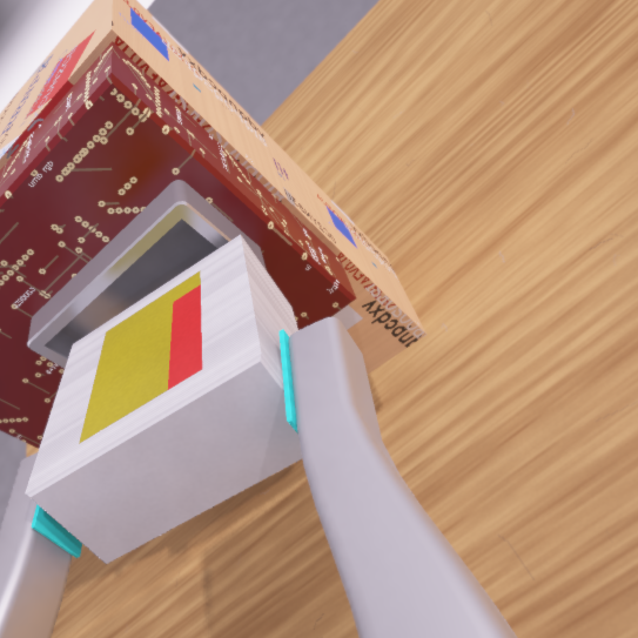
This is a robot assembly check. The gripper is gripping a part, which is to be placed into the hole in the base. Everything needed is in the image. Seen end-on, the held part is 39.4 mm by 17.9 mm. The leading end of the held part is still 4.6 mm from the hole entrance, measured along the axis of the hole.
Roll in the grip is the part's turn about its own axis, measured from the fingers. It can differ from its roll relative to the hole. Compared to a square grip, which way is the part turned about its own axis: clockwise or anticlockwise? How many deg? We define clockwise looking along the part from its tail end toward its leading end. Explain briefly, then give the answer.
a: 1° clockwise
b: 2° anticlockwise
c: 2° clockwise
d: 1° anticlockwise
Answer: Across its leading end, its midline runs from (105,372) to (263,272)
Square in the fingers, that would run from (102,370) to (265,274)
So it's rolled about 2° anticlockwise
Answer: b
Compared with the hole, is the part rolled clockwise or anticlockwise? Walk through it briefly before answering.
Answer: Across its leading end, its midline runs from (105,372) to (263,272)
Matched to the hole, that would run from (116,383) to (252,259)
So it's rolled about 10° clockwise
Answer: Clockwise
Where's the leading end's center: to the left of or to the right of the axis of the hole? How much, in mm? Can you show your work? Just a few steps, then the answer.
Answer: Leading end at (181,324), hole at (145,311)
Gap along the axis ≈ 4.6 mm
Pushed straight in, it lands at (179,309)
Its miss has a component of 34.9 px to the right
Scale that way ≈ 5.03 px/mm
Offset = 34.9 / 5.03 = 6.9 mm
Answer: Right, 6.9 mm
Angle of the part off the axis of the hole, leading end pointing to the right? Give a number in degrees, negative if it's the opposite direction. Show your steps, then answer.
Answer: Leading end at (181,324)
30 mm back along its center line: (178,414)
If it were straight, that would be at (193,443)
The difference has a component of 13.7 px to the left
At about 6.31 px/mm, that's 13.7 / 6.31 = 2.2 mm
Its tail end leans asin(2.2 / 30) = 4° that way, so its leading end points to the right
Answer: +4
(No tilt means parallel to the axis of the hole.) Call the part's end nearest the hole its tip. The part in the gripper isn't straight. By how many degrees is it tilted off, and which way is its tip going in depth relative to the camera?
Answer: 12°, tip away from the camera
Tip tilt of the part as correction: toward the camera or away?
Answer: As correction, the tip should be tilted 12° toward the camera.
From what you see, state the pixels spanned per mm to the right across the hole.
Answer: 5.1
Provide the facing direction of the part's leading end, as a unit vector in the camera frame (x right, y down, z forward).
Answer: [-0.05, -0.51, 0.86]
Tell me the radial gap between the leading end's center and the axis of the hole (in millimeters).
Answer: 6.9 mm
